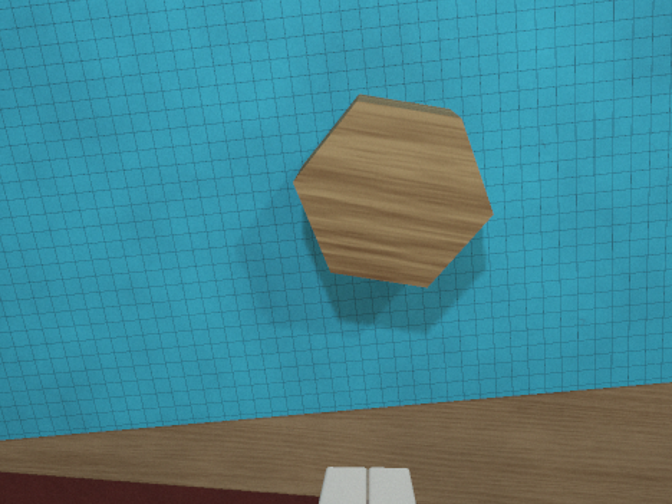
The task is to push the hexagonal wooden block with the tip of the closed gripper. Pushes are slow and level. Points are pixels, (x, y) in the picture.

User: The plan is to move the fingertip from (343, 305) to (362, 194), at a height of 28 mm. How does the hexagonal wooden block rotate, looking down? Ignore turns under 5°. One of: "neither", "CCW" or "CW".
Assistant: CW
